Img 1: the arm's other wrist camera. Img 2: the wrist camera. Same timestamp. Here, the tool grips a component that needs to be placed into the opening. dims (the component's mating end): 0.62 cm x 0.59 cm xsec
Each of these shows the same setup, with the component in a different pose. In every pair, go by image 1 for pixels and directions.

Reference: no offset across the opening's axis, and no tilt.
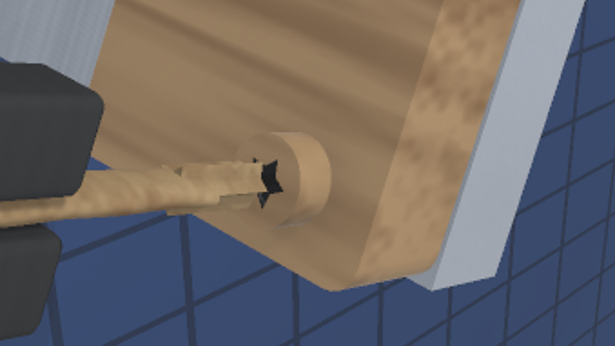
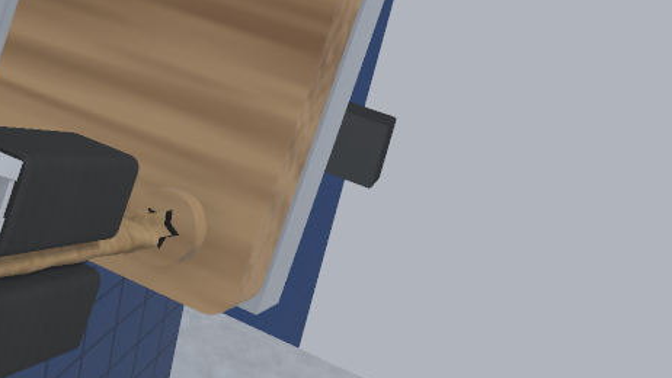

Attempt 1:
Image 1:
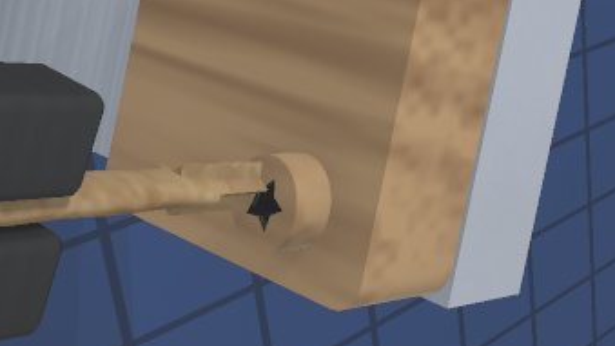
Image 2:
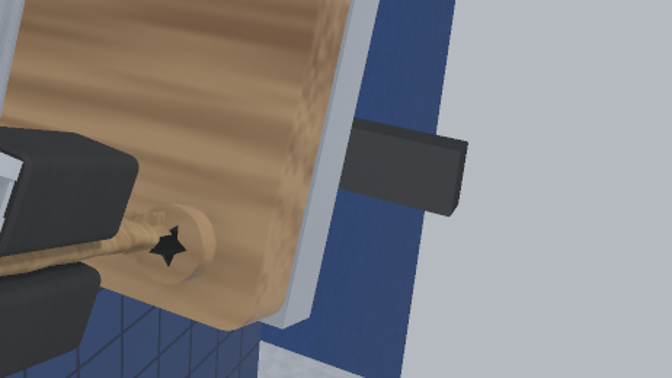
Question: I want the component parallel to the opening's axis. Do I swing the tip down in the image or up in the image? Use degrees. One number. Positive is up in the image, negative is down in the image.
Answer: -1.3

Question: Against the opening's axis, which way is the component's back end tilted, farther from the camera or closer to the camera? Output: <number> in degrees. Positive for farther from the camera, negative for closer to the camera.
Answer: -5.5

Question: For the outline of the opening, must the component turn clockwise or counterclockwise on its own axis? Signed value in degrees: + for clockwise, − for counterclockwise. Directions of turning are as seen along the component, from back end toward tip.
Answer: -4.7
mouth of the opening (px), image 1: [264, 203]

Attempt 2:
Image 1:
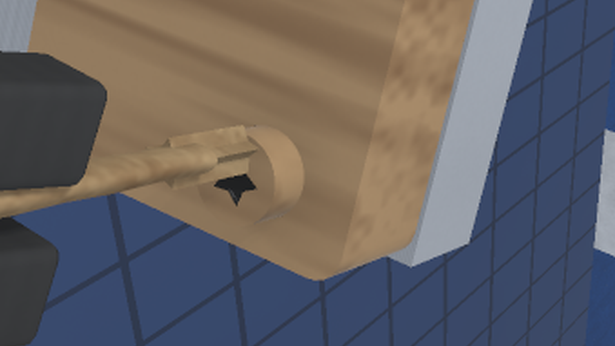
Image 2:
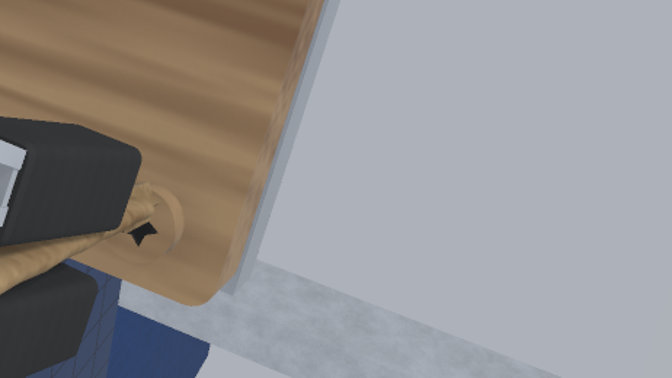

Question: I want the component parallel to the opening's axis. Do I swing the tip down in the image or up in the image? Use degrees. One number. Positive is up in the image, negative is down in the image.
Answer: -0.1

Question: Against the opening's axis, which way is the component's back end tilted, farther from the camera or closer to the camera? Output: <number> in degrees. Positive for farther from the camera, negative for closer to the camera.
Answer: 0.1

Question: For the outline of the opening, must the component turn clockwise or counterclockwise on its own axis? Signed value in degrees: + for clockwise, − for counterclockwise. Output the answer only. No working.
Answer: 20.4
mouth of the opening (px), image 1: [235, 179]

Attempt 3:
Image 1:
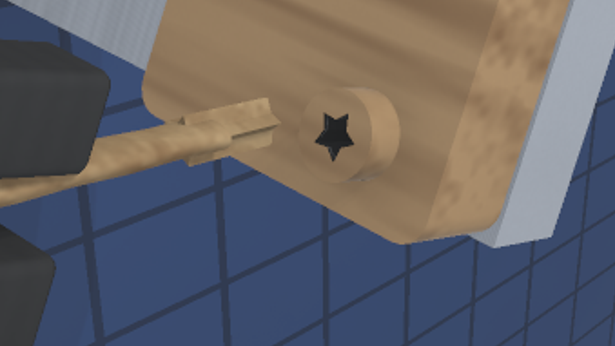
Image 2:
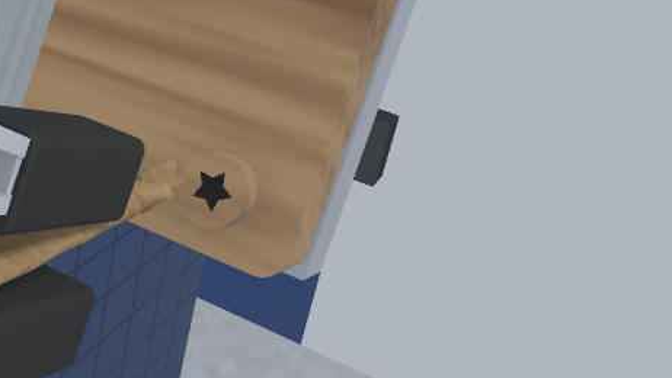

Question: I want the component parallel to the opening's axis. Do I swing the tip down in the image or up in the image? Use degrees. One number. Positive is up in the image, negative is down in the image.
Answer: -12.5

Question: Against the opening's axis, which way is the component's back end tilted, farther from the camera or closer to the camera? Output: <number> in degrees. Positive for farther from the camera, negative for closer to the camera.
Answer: 4.4

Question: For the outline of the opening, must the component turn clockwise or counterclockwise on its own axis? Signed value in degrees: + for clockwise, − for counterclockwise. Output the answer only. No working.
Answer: 13.5
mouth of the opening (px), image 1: [334, 135]

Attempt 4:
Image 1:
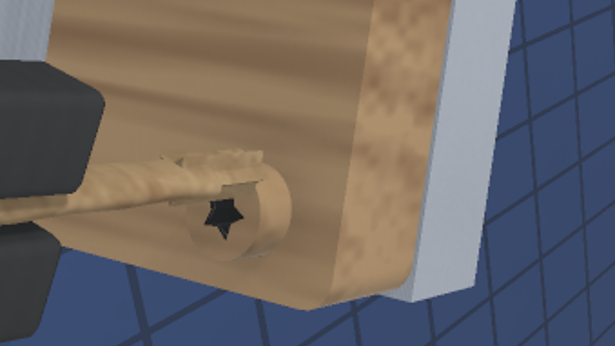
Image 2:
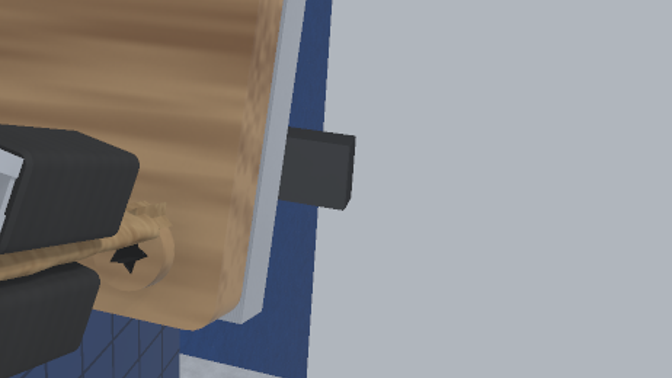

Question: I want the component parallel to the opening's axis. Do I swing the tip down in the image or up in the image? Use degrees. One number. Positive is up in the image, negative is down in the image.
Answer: -2.0

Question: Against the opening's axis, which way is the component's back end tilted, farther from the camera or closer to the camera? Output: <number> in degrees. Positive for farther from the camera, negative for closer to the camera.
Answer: 2.4

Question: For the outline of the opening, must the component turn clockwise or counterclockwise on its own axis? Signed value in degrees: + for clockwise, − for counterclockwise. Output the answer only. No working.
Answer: -11.5
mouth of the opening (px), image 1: [222, 212]
